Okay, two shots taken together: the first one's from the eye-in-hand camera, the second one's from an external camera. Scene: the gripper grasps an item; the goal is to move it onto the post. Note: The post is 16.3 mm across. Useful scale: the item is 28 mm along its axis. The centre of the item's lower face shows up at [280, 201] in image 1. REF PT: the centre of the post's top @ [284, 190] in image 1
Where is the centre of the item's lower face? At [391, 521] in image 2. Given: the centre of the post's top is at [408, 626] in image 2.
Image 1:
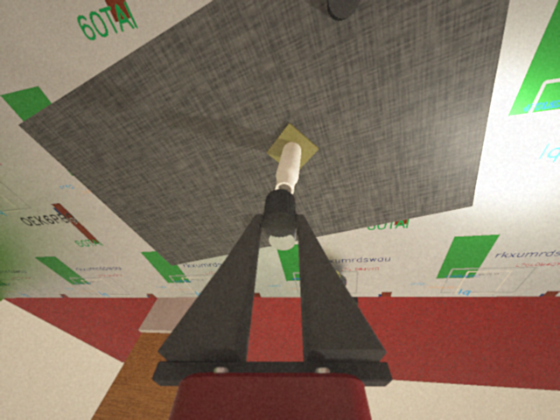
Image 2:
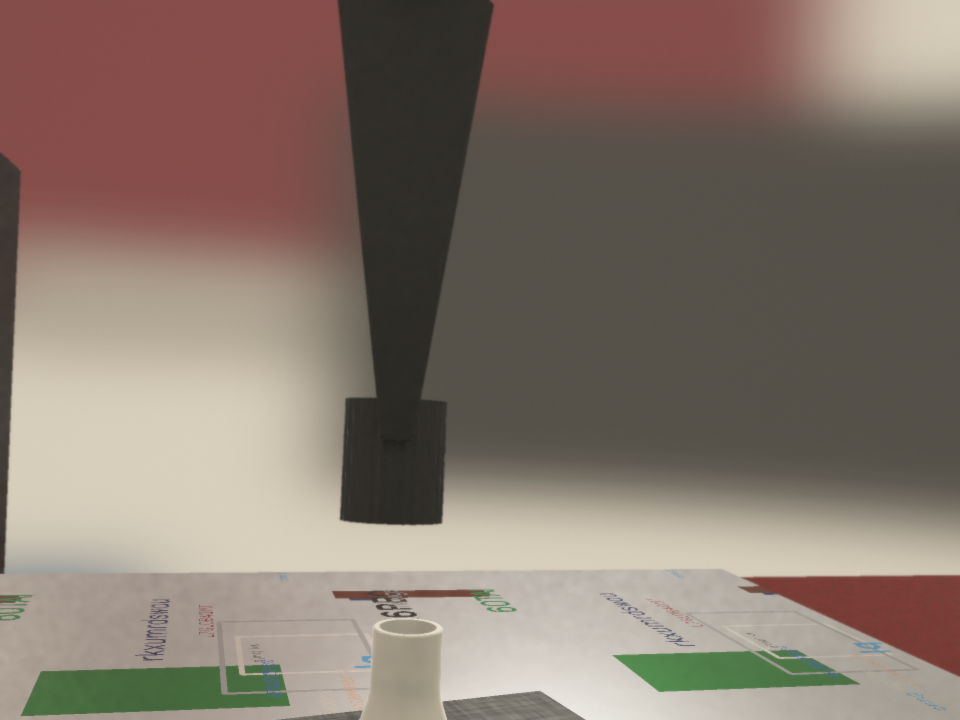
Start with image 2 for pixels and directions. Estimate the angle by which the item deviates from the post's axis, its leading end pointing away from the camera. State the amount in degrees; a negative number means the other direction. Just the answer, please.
-5.6

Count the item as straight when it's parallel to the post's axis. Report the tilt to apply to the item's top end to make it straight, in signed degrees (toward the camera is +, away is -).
+5.6°

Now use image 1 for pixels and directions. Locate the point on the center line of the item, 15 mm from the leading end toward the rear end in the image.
[279, 213]

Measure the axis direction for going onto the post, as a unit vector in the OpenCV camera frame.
[0.10, -0.63, 0.77]

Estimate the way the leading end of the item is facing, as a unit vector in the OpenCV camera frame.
[0.00, -0.64, 0.77]

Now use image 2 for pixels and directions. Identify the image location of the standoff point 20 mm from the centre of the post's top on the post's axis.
[412, 540]

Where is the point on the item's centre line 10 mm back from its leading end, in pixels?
[393, 477]

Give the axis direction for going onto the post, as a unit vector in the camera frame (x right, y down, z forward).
[-0.05, 1.00, 0.02]

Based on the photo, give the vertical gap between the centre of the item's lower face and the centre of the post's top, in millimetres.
24

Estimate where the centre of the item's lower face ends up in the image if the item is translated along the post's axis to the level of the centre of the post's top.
[386, 626]

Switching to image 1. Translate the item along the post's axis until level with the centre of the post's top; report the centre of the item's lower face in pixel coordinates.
[283, 185]
